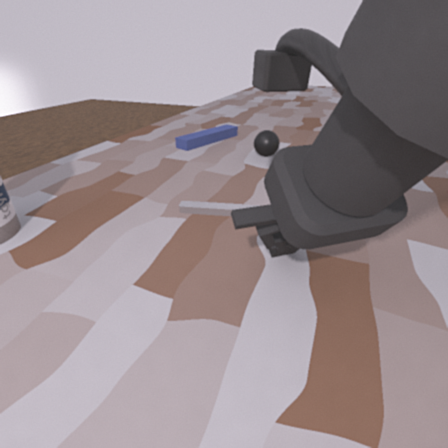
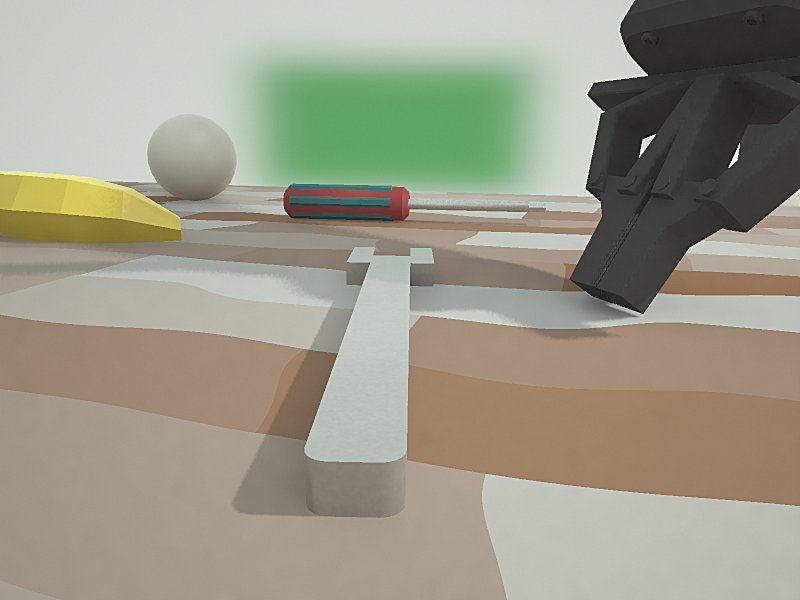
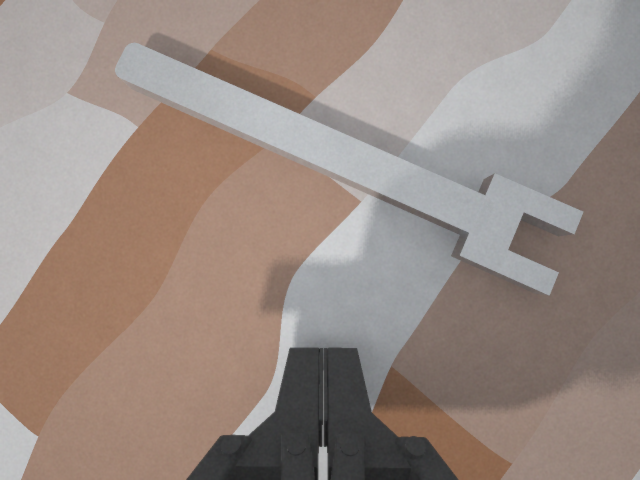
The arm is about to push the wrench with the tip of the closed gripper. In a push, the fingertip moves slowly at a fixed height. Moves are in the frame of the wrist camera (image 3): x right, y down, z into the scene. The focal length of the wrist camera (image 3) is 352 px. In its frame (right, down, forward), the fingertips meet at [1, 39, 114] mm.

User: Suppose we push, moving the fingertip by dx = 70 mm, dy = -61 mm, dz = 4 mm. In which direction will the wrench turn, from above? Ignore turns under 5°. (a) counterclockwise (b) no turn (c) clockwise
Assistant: a

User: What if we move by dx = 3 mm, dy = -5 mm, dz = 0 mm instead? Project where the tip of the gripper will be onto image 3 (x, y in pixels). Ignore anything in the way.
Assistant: [332, 345]

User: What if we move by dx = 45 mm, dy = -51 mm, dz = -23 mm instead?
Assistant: [497, 193]
